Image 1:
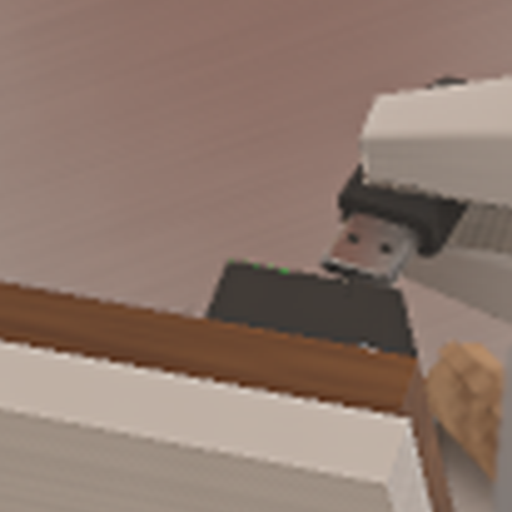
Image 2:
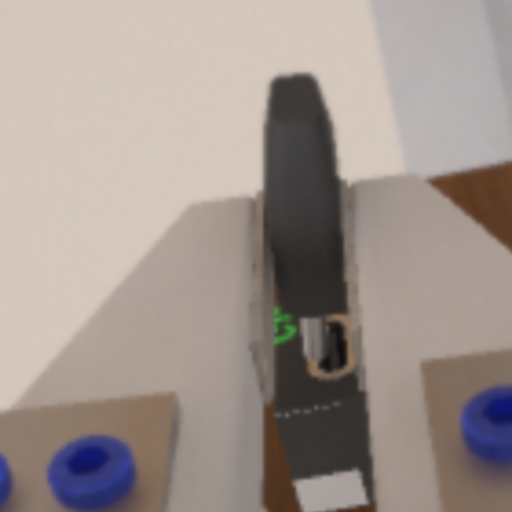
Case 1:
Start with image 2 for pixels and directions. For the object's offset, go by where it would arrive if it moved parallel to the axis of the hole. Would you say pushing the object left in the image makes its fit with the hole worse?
Yes

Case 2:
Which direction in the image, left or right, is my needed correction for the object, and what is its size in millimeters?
Right, 1.2 mm

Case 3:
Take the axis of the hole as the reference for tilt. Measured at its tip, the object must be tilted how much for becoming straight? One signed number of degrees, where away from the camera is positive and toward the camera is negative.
-10°

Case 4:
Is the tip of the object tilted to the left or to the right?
The tip is tilted to the left.

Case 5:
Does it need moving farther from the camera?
Yes.

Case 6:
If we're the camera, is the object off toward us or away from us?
toward us

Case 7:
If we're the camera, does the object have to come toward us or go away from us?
away from us
